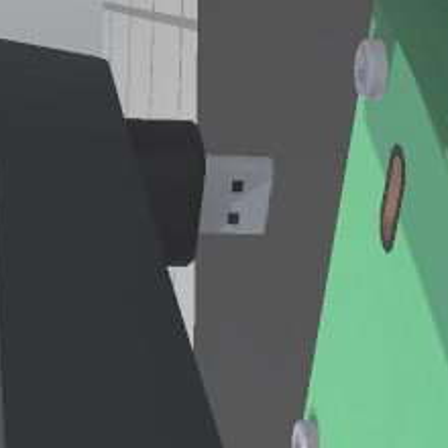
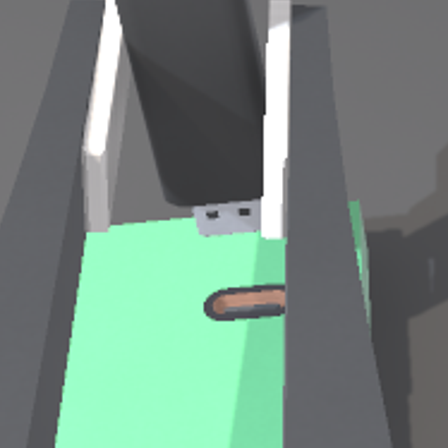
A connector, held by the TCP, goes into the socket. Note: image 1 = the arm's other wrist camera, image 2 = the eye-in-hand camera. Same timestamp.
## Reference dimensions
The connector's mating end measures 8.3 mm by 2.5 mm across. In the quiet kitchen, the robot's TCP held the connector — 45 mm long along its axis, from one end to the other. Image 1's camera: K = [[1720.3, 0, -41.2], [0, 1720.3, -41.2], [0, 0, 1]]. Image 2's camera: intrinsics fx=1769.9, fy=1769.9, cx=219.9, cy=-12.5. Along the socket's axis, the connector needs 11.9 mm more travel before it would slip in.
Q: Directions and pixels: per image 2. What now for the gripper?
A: It's lined up and straight, so push it straight in.
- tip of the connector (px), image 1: [268, 196]
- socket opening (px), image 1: [392, 198]
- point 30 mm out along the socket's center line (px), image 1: [77, 189]
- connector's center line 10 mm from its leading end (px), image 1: [163, 192]
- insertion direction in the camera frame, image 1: [1.00, 0.03, 0.02]
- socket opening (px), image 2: [250, 302]
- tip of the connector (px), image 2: [233, 228]
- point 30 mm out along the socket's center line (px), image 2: [206, 102]
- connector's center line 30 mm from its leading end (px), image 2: [186, 14]
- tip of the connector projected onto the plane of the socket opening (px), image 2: [250, 303]
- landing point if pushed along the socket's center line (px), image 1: [392, 199]
